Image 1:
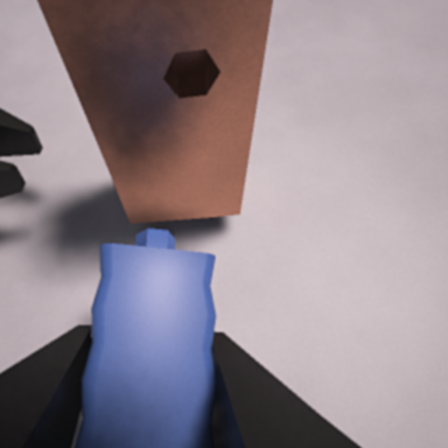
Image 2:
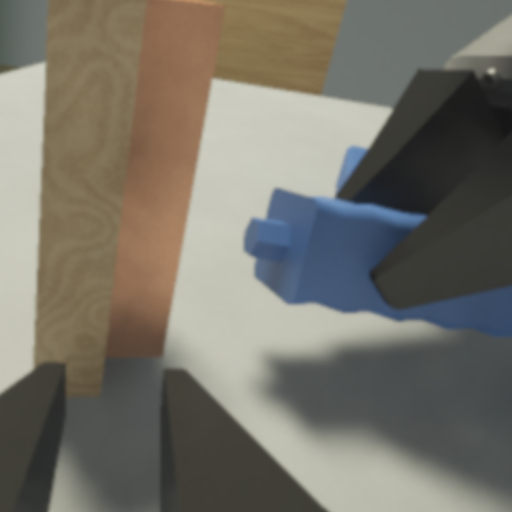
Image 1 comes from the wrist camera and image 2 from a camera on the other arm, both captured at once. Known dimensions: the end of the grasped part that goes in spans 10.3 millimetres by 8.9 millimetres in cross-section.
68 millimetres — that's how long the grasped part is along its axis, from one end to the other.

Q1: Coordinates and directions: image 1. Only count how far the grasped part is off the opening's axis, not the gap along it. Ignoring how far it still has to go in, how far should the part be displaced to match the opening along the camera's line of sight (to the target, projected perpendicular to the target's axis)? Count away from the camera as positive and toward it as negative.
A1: -31.2 mm
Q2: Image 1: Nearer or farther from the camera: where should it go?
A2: nearer
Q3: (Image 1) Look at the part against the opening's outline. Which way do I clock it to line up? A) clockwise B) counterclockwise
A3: B
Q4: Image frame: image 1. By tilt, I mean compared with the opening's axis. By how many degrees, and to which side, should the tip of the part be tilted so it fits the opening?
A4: 4.3° to the left
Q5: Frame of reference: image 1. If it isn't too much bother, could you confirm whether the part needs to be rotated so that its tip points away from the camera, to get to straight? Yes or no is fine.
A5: Yes
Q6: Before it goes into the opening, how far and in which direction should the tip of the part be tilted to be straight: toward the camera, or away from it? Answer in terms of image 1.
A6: 5.9° away from the camera
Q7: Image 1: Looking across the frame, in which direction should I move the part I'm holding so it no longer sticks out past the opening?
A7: To the right.
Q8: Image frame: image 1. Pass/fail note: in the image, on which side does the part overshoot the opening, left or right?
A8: Left
